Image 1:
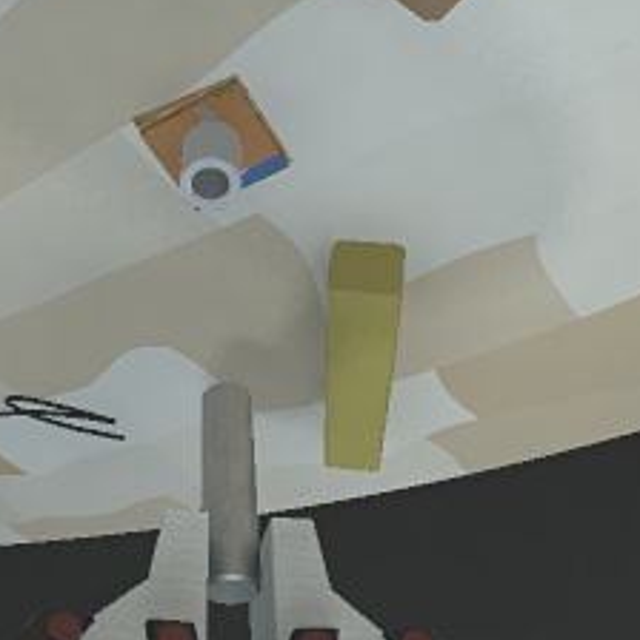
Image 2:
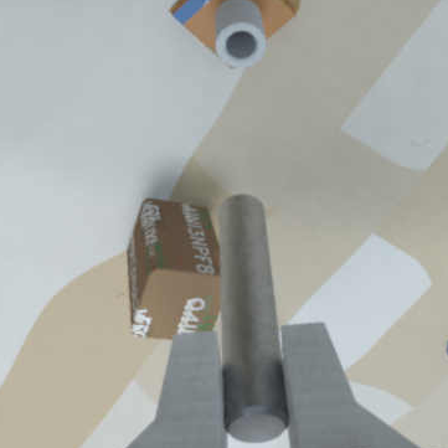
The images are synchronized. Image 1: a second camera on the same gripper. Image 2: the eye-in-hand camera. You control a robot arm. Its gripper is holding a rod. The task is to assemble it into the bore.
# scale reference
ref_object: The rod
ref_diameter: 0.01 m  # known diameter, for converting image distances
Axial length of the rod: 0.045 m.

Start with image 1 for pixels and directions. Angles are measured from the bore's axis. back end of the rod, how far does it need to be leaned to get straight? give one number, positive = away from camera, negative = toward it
+2°

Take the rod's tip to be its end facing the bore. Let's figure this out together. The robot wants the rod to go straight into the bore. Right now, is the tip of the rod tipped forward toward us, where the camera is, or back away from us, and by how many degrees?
Back away from us, 2 degrees.

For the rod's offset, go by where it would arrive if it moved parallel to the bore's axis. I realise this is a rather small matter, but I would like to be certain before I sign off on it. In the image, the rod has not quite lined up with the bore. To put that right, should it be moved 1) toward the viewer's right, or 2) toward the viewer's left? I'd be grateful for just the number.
2
